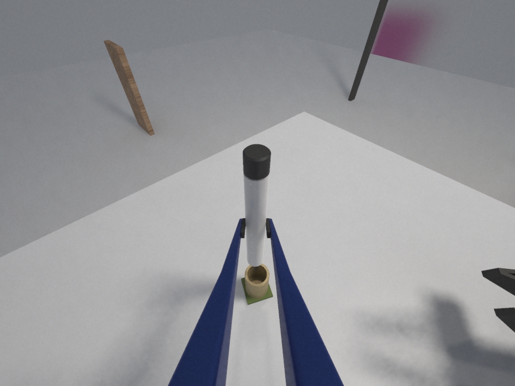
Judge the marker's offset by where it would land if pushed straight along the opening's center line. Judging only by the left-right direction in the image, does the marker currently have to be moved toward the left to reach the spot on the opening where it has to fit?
No
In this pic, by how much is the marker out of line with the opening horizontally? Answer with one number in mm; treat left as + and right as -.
+2.3 mm
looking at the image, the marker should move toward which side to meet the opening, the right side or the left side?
the right side
